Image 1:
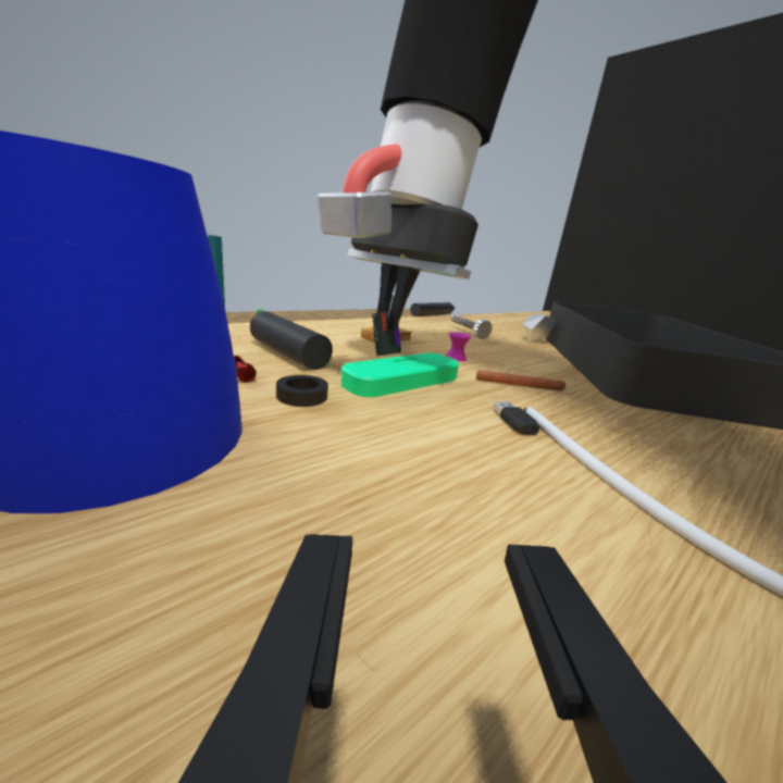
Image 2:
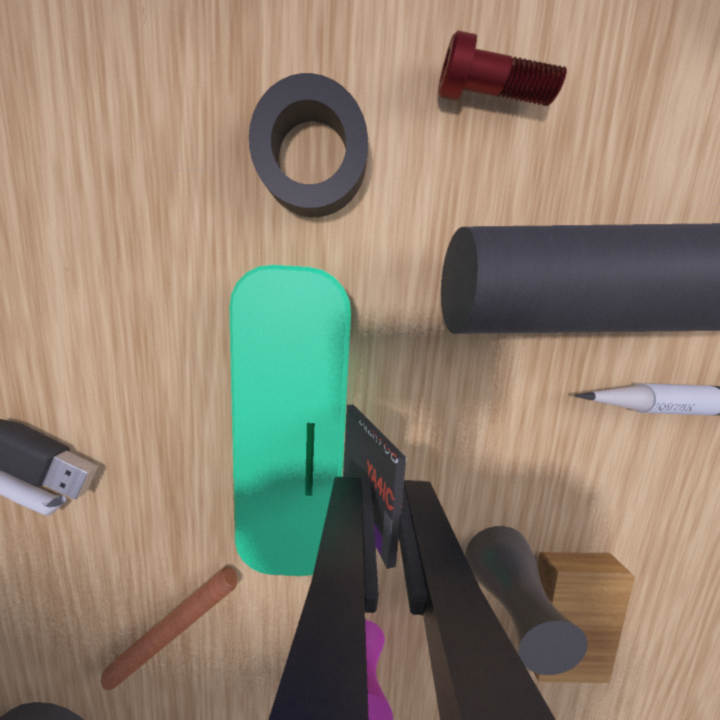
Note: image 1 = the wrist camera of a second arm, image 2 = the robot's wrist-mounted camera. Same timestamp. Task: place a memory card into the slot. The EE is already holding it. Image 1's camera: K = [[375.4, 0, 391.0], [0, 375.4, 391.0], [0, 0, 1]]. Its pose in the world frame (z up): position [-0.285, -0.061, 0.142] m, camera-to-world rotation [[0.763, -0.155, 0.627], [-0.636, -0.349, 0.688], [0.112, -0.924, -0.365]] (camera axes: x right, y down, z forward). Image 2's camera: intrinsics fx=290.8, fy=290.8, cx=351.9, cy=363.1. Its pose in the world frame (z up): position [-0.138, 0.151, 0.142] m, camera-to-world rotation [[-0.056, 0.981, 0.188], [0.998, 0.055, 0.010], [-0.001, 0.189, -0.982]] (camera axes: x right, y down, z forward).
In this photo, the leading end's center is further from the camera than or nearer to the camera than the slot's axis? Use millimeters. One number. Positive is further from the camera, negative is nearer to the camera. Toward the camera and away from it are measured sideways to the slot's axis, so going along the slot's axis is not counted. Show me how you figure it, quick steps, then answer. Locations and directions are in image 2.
Image 2: leading end at (347, 443), slot at (309, 460)
Image 1: leading end at (389, 354), slot at (405, 359)
Let g be the gap along the axis, d the offset away from image 2's camera, and s the offset to the right in image 2
s ≈ 10.5 mm
In image 2 it looks -7.3 mm out along the axis: 0.5 g + 0.86 d - 0.1 s = -7.3
In image 1 it looks 2.4 mm out along the axis: 0.96 g + 0.17 d + 0.22 s = 2.4
Solving: g = 1.5 mm, d = -8.2 mm
=> -8.2

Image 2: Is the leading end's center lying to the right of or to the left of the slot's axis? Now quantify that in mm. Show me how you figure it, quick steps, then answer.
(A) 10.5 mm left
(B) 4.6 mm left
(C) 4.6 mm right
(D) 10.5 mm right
Leading end at (347, 443), slot at (309, 460)
Gap along the axis ≈ 1.6 mm
Pushed straight in, it lands at (347, 440)
Its miss has a component of 34.5 px to the right
Scale that way ≈ 3.29 px/mm
Offset = 34.5 / 3.29 = 10.5 mm
=> D

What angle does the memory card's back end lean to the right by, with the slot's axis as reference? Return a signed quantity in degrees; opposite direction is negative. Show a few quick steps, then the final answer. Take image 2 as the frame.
Leading end at (347, 443)
30 mm back along its center line: (392, 508)
If it were straight, that would be at (345, 513)
The difference has a component of 46.6 px to the right
At about 5.04 px/mm, that's 46.6 / 5.04 = 9.2 mm
Its back end leans asin(9.2 / 30) = 18° that way, so its leading end points to the left
=> +18
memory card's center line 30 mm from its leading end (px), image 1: (385, 315)
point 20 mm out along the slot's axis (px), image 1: (408, 334)
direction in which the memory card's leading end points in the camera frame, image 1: [0.10, 0.99, 0.14]
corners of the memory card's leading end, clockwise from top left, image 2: (346, 404), (353, 404), (349, 479), (342, 480)
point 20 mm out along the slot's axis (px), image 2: (297, 503)
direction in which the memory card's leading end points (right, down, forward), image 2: [-0.31, -0.18, 0.93]
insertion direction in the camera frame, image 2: [0.00, -0.19, 0.98]
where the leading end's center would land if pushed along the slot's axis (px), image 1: (389, 356)
